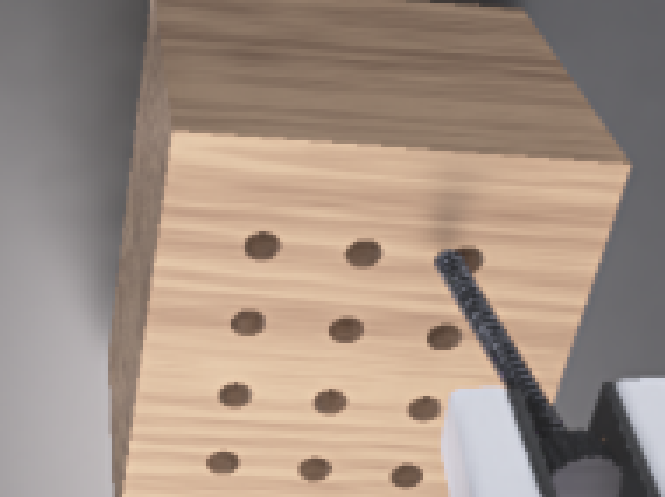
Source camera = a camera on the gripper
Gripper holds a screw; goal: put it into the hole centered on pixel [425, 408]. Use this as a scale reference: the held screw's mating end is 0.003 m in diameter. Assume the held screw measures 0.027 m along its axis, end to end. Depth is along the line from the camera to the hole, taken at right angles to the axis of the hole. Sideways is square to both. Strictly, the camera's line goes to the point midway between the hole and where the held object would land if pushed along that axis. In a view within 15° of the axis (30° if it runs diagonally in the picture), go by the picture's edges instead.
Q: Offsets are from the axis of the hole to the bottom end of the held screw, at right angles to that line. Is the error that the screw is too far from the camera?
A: No
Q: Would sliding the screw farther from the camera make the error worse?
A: No
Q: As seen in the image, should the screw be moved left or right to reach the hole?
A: Left
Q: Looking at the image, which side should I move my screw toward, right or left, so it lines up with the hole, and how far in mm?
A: Left, 8 mm
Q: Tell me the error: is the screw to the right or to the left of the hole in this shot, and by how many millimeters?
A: To the right, 8 millimeters
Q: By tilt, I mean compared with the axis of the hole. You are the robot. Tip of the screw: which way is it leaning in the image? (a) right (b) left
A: b
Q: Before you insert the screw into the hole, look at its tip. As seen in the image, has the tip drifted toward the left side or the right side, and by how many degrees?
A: The left side, 7 degrees
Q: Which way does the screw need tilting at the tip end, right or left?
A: Right
